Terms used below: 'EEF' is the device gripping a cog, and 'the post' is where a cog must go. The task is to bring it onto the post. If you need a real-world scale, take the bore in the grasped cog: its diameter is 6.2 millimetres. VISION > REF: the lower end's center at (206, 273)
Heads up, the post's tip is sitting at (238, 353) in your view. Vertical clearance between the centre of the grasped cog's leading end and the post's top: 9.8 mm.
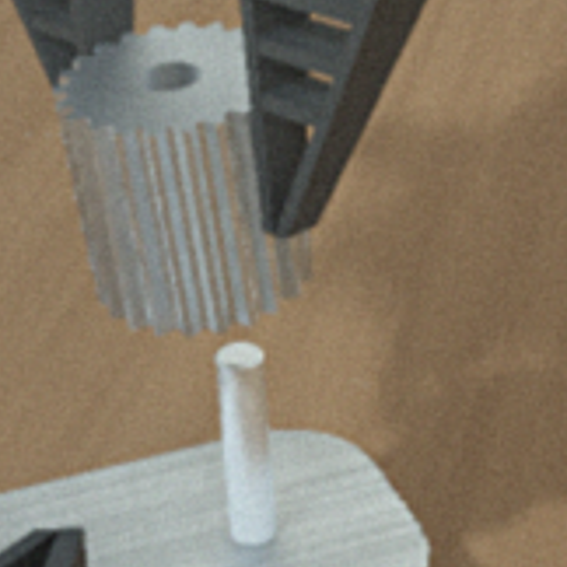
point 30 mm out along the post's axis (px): (216, 95)
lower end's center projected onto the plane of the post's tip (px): (213, 354)
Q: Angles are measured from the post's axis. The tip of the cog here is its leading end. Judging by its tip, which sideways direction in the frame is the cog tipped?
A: Right
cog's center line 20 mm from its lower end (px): (175, 105)
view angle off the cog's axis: 57.6 degrees
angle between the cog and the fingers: 8.1 degrees
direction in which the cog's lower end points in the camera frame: [0.08, 0.78, 0.62]
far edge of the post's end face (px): (237, 341)
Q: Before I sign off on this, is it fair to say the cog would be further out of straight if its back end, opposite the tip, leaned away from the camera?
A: No
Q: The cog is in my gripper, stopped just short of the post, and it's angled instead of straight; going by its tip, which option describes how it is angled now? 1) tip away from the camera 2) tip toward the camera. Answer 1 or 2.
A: 1
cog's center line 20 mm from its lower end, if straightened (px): (189, 97)
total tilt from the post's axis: 5.7 degrees
